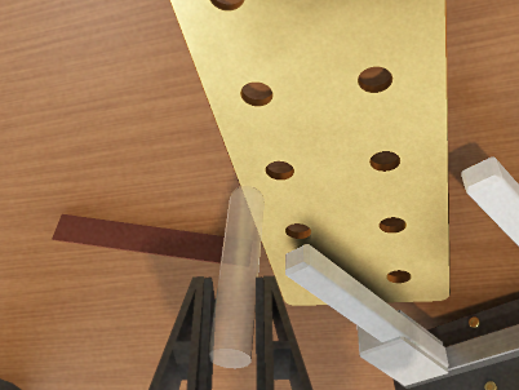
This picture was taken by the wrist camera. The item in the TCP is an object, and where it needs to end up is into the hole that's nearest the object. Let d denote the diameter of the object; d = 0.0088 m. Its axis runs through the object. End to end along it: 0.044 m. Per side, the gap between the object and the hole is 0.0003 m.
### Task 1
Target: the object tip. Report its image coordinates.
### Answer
[248, 189]

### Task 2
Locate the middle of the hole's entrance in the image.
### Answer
[256, 94]

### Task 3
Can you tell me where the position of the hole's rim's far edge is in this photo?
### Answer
[255, 106]

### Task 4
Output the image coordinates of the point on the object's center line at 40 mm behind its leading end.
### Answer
[231, 337]

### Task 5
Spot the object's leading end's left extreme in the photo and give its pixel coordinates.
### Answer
[240, 188]

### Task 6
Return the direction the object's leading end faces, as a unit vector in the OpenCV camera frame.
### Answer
[0.09, -0.68, 0.72]

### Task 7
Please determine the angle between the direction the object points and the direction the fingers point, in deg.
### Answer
5 degrees

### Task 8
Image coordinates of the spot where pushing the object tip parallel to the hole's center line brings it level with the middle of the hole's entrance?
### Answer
[257, 110]

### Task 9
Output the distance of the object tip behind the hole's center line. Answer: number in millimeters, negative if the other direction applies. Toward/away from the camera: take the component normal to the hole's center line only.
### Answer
6.4

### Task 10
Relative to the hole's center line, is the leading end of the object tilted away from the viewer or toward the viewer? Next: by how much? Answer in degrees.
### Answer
Away, 1 degree
